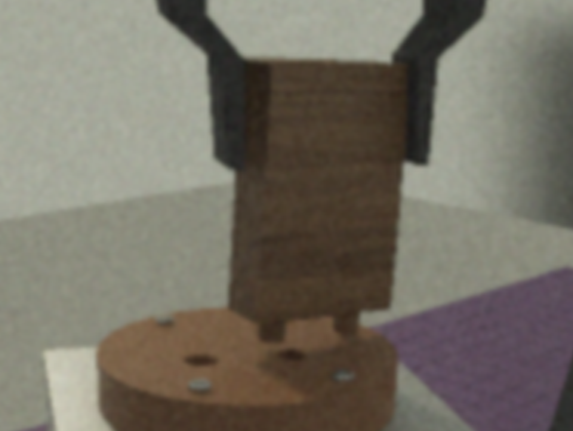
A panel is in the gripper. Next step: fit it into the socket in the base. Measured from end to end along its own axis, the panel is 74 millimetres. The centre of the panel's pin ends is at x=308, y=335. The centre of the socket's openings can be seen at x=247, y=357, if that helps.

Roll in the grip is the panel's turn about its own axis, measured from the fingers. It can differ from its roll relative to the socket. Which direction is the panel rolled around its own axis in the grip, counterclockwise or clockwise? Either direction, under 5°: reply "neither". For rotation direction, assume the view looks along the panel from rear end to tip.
counterclockwise

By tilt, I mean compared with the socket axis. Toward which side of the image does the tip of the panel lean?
Left

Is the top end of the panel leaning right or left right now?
Right

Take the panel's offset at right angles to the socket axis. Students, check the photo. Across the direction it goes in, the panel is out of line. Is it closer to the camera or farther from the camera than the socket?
Farther

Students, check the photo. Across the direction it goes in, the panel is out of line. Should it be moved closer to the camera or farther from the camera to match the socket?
Closer

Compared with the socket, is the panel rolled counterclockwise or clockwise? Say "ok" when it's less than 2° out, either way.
counterclockwise
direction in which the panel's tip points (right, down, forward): [-0.04, 0.96, 0.28]
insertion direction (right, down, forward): [0.02, 0.96, 0.28]
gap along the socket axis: 1.9 mm
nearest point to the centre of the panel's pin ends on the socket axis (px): x=247, y=350
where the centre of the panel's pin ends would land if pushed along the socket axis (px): x=308, y=342
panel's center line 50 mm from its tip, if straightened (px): x=312, y=151
